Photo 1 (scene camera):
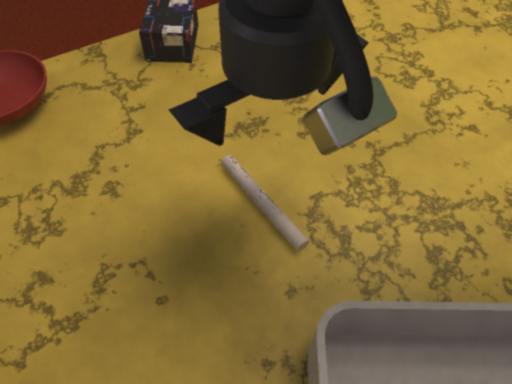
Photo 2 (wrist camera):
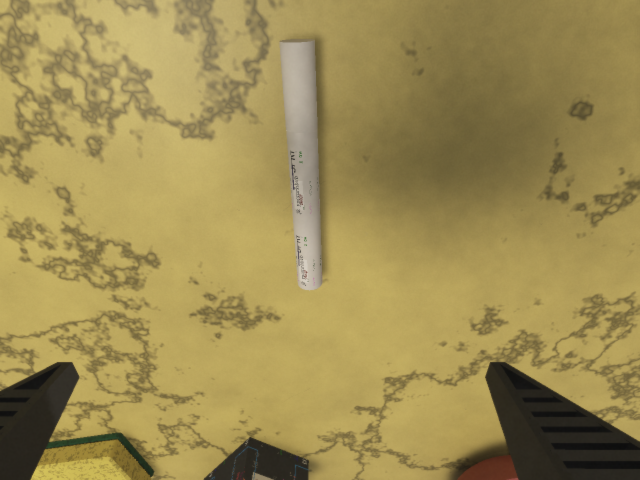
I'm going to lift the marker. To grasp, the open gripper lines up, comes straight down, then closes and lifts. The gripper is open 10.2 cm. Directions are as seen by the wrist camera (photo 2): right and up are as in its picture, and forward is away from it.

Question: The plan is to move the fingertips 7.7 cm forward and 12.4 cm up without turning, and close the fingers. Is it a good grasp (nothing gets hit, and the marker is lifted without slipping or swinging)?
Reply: No

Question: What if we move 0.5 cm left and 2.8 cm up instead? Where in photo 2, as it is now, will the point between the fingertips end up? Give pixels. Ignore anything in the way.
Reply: (263, 256)

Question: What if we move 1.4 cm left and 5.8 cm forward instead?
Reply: (259, 321)

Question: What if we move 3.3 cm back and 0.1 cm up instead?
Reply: (261, 431)

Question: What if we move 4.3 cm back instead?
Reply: (250, 474)

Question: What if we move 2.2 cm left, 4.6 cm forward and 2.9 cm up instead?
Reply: (233, 248)

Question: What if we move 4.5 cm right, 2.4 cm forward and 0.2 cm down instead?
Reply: (435, 351)

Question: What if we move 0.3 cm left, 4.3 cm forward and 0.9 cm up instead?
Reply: (285, 306)

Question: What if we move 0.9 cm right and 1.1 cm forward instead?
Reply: (318, 356)
